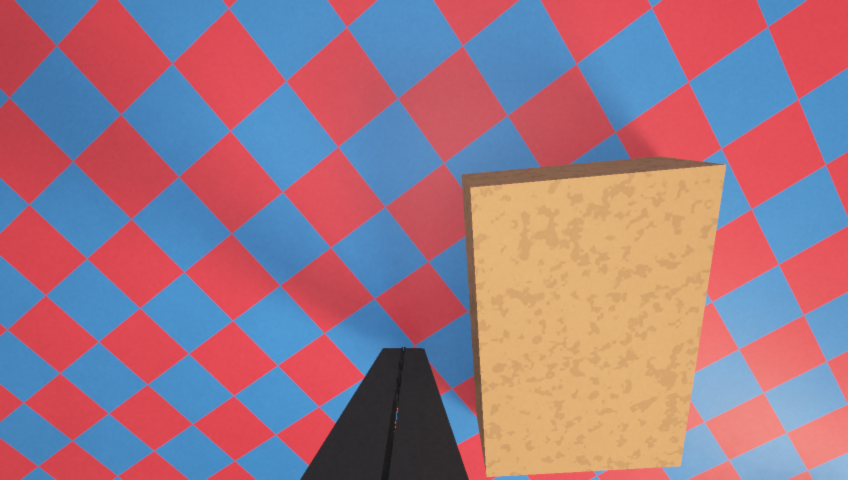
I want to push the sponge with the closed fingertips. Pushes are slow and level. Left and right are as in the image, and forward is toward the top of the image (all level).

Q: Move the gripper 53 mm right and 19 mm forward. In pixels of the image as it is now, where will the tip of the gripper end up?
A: (547, 310)

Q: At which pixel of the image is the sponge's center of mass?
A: (571, 320)

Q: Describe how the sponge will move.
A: It slides along with almost no turn.
